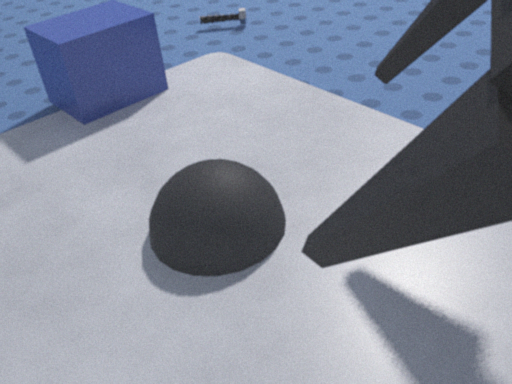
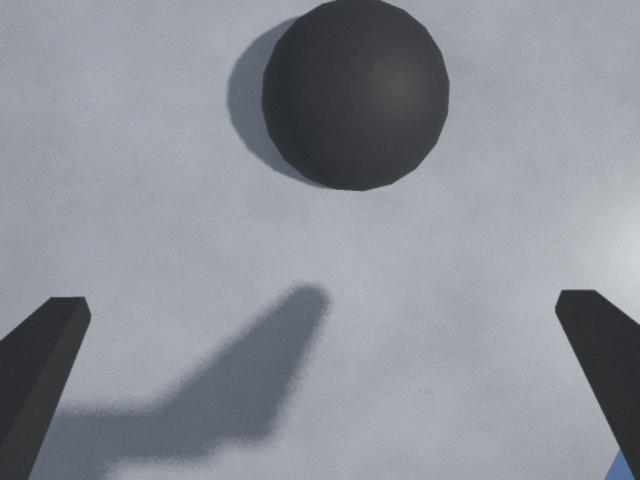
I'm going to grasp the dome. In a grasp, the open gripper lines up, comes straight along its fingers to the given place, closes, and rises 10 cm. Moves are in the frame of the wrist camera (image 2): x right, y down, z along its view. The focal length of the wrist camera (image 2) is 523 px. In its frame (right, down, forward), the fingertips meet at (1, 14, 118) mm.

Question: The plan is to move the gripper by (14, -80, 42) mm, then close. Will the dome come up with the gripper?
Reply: No.
